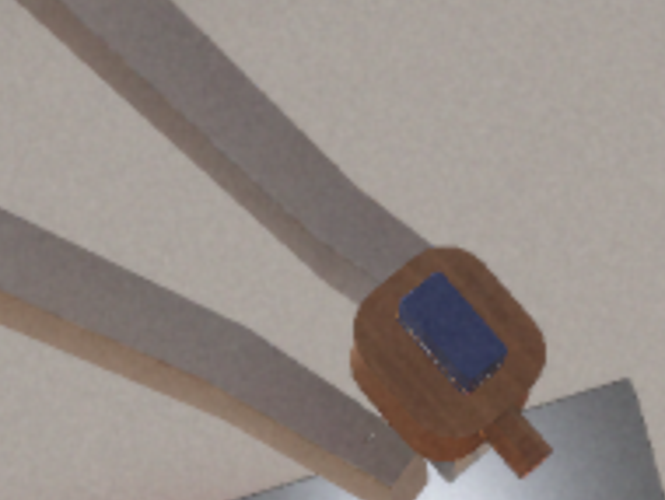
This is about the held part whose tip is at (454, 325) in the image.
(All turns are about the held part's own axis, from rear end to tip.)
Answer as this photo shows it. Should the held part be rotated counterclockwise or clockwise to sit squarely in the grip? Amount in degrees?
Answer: Counterclockwise, 12.8°

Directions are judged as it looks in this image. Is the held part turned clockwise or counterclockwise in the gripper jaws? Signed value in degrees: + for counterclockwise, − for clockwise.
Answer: -12.8

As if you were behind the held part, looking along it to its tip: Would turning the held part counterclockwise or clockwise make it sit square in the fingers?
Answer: Clockwise

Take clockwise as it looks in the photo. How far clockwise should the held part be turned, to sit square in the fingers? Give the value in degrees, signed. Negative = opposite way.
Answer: -12.8
